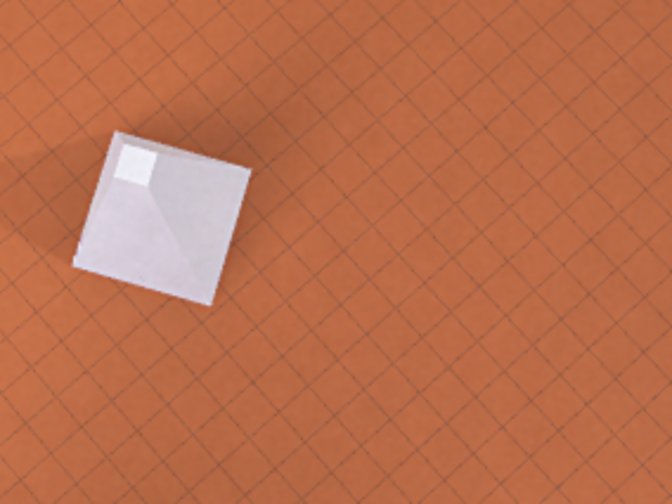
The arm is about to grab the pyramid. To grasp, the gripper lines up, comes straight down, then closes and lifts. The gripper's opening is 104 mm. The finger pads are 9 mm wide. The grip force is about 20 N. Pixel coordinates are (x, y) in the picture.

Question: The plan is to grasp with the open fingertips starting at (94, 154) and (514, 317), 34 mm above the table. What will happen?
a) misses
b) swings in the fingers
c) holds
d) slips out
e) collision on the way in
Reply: c
